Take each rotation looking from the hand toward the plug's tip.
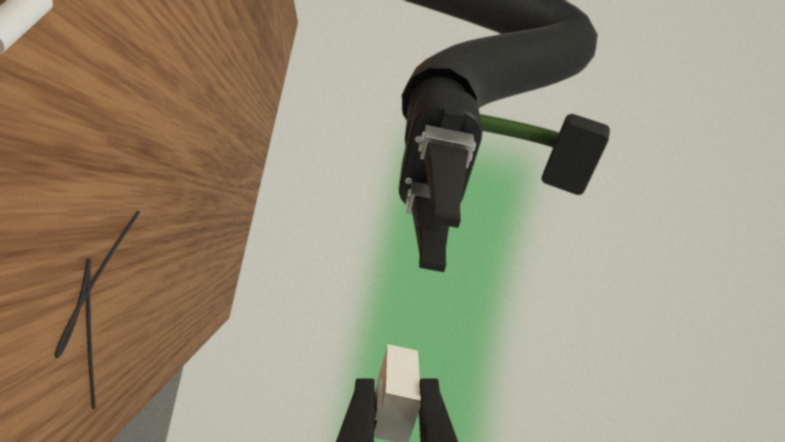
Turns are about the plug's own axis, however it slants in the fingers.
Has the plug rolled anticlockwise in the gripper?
No

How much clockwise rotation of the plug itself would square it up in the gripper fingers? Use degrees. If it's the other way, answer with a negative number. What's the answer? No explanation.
-15
